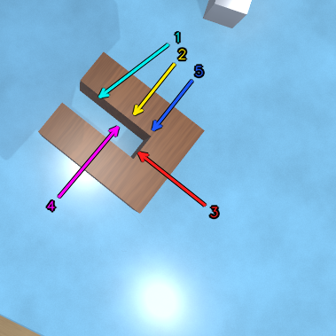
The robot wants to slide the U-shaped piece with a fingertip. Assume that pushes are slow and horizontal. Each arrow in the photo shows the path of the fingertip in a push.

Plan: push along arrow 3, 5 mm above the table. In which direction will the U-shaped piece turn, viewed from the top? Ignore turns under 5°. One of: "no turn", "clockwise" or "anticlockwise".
no turn

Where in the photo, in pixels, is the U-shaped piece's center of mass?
[122, 136]

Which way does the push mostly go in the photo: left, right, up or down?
left

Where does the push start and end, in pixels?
From [204, 204] to [139, 153]
